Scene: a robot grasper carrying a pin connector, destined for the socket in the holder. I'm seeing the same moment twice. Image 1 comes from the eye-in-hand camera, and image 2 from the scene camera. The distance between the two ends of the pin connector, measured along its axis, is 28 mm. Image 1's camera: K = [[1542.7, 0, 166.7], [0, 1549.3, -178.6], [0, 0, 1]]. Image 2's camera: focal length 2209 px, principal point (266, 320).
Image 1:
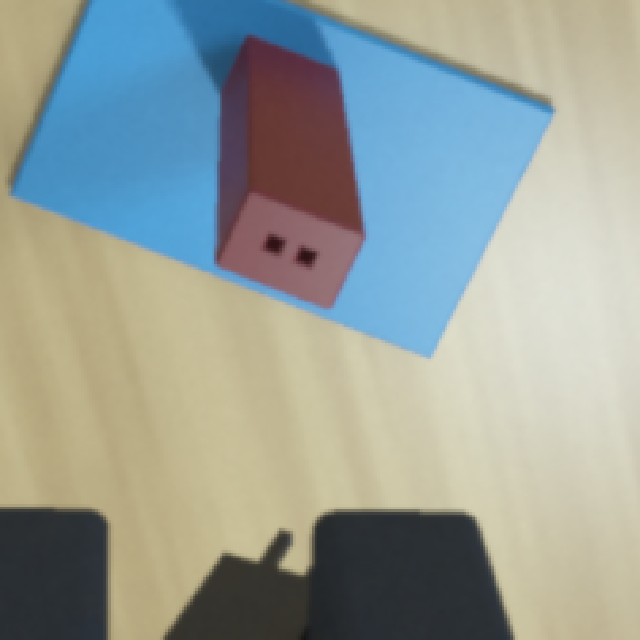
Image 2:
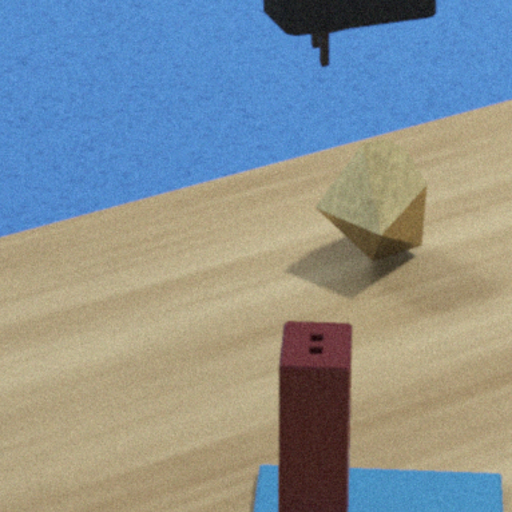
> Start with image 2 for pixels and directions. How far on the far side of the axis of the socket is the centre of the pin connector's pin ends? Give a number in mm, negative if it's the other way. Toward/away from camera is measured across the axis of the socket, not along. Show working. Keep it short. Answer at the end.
Image 2: tip at (320, 54), socket at (316, 343)
Image 1: tip at (308, 543), socket at (290, 251)
Let g be the gap along the axis, d the offset away from image 2's camera, and s the offset to the right in image 2
s ≈ 0.0 mm
In image 2 it looks 37.3 mm out along the axis: 0.87 g + 0.5 d = 37.3
In image 1 it looks 0.0 mm across the axis (right is positive): 0.91 d - 0.4 s = 0.0
Solving: g = 42.9 mm, d = 0.0 mm
Answer: 0.0
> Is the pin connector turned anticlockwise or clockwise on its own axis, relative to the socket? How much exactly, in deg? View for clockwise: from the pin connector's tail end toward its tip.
21° anticlockwise
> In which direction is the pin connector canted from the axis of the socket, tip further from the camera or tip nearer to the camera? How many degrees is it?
22° further
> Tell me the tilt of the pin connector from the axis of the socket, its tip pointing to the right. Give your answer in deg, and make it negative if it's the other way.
1
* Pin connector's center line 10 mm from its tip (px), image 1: (262, 616)
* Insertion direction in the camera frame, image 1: [0.05, -0.24, 0.97]
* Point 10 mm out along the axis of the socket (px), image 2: (317, 280)
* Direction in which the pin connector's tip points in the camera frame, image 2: [0.02, 0.62, 0.79]
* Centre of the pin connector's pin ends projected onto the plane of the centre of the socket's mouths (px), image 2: (316, 343)
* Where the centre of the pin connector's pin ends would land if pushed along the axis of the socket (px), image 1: (290, 251)
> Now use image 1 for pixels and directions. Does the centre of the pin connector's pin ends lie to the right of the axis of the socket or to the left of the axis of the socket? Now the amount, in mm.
0.0 mm
